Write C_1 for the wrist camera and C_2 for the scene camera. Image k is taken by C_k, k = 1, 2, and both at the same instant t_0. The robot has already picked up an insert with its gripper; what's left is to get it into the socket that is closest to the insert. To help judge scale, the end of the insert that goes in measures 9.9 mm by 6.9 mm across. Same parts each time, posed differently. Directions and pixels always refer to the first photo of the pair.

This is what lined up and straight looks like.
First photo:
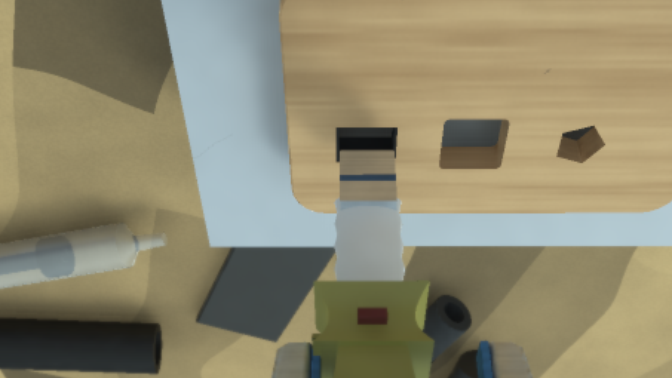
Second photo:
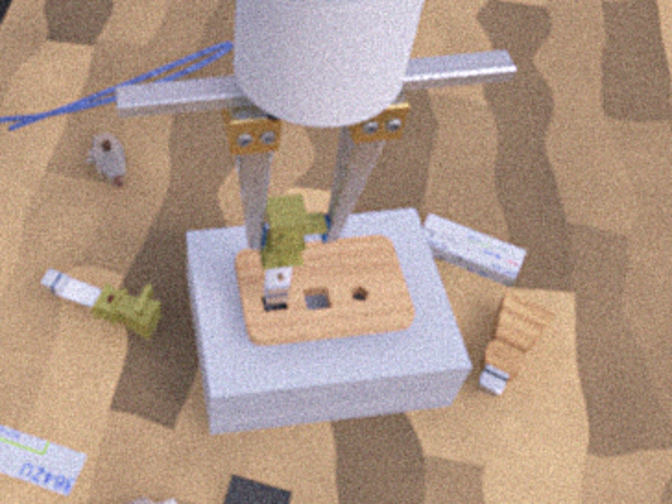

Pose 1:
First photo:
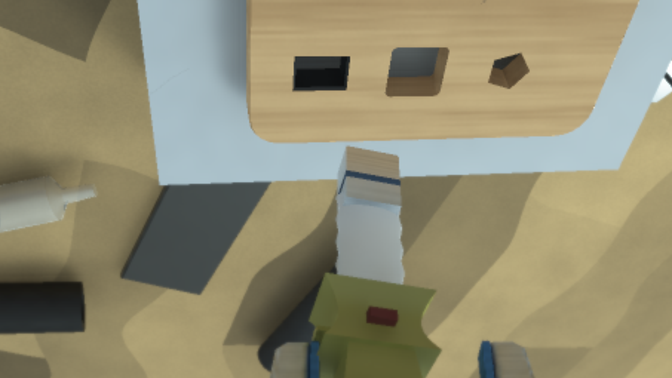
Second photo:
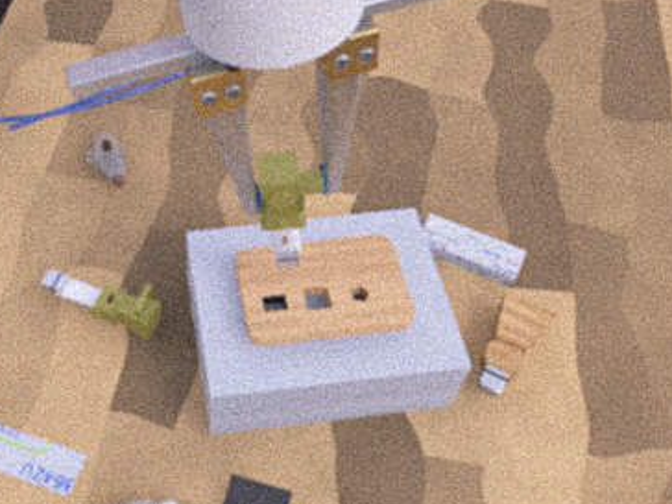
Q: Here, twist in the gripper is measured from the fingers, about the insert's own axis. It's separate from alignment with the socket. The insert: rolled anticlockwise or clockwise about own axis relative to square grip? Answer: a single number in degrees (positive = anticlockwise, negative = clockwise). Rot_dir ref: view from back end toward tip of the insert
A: -14

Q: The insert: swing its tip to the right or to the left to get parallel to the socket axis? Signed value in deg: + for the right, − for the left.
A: -8

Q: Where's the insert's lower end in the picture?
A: (367, 163)

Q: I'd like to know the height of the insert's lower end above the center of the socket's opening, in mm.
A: 29.2 mm

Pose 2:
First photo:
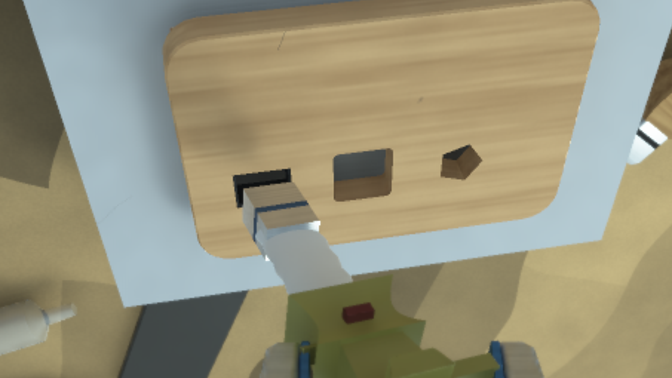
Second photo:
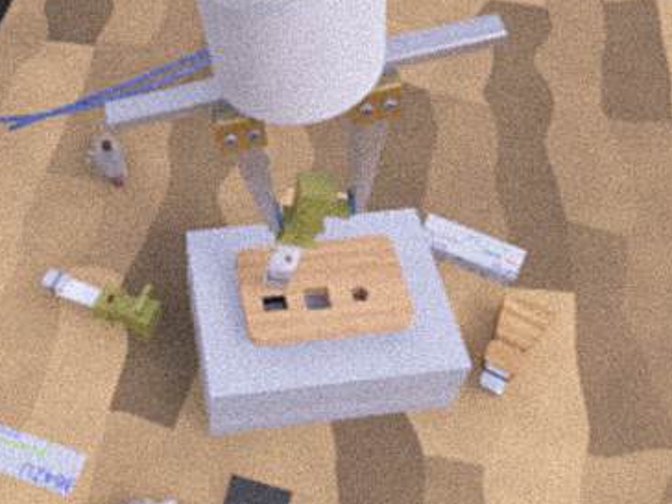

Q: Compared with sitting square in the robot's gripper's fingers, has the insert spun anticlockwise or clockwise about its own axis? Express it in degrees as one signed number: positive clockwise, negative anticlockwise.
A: 7

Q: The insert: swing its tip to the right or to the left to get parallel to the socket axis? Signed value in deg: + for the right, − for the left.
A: 13

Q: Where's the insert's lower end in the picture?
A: (267, 200)

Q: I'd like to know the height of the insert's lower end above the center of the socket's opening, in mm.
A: 9.0 mm

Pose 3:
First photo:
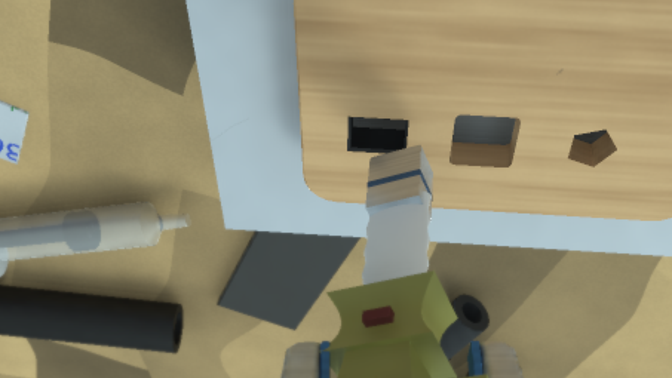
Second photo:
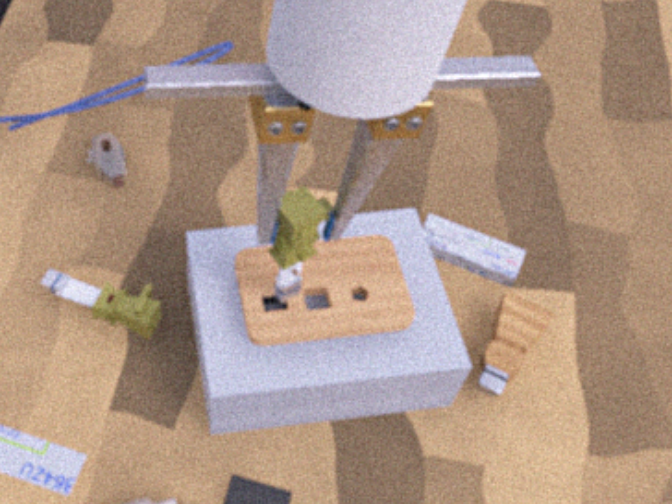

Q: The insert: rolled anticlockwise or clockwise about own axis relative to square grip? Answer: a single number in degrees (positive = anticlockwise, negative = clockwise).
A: 23

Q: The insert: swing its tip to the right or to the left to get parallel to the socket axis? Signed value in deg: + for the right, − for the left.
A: 0

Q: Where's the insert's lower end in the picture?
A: (401, 163)

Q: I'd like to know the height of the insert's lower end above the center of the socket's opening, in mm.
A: 7.2 mm

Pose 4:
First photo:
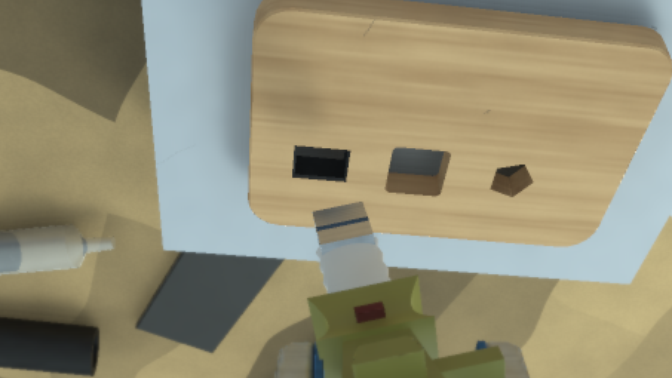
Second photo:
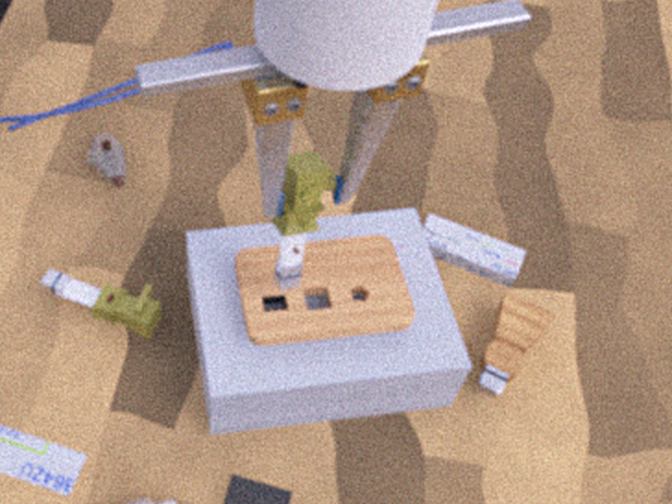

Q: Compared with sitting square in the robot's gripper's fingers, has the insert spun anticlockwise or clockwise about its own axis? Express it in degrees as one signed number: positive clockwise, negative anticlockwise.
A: -9

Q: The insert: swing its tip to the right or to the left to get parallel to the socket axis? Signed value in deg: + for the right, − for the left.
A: 8

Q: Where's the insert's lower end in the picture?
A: (339, 221)

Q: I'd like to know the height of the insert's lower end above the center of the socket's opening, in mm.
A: 15.8 mm
